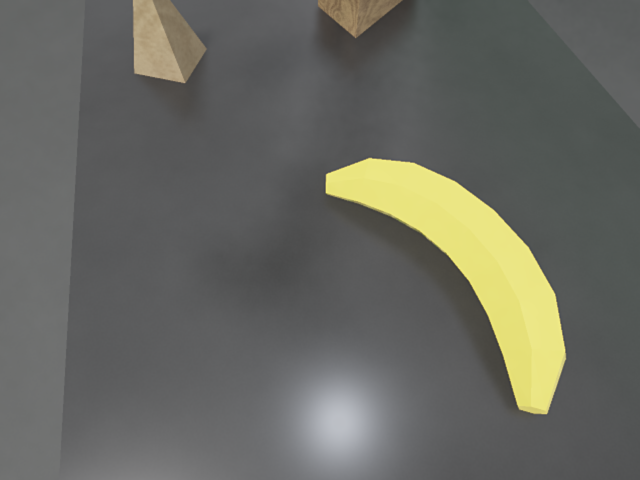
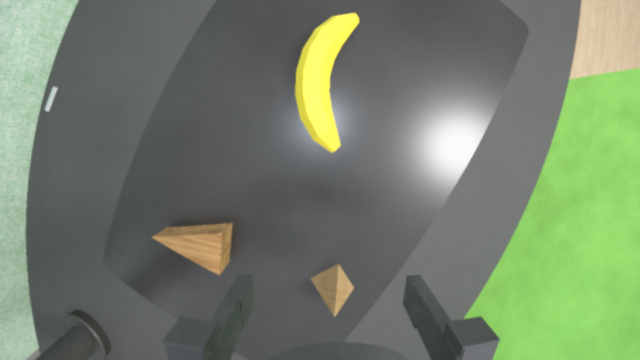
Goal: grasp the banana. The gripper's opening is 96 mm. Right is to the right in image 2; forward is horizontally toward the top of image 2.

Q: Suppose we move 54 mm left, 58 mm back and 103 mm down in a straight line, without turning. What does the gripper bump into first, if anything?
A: The pyramid
